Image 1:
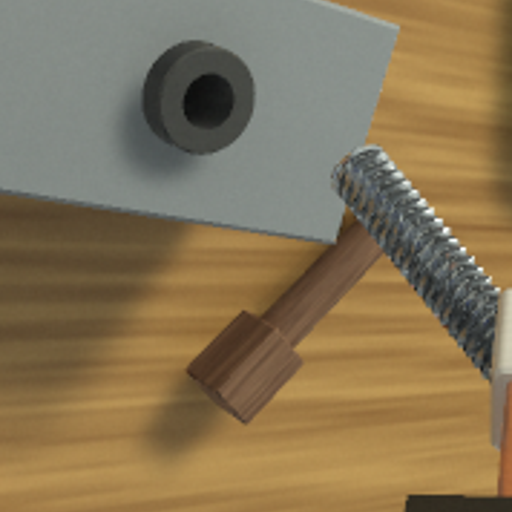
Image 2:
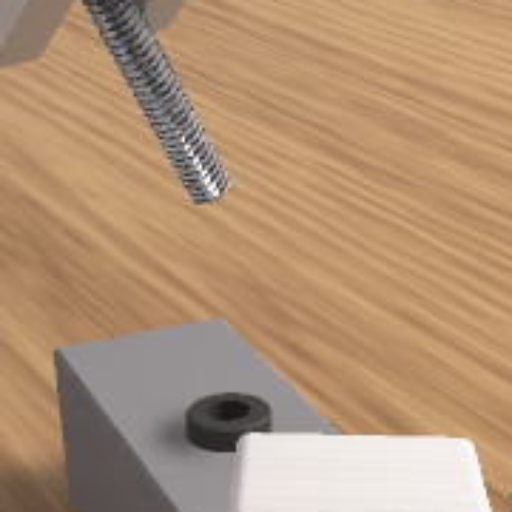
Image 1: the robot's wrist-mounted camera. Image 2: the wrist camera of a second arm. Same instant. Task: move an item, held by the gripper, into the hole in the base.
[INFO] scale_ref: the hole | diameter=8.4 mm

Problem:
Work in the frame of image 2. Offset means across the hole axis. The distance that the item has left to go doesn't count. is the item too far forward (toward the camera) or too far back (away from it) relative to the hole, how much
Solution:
too far back, 5 mm
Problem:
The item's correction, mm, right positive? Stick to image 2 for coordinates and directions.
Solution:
1 mm
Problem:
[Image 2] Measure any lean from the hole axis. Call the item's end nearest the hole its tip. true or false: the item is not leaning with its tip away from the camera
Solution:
false
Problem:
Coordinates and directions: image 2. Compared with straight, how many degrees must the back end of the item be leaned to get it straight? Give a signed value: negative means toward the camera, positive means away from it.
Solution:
+21°
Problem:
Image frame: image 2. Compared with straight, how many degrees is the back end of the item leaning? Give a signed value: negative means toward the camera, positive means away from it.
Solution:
-21°
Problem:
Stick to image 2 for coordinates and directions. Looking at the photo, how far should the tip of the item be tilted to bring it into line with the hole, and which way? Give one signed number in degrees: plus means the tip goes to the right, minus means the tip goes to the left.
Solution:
-20°
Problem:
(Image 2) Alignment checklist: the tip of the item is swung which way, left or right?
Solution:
right
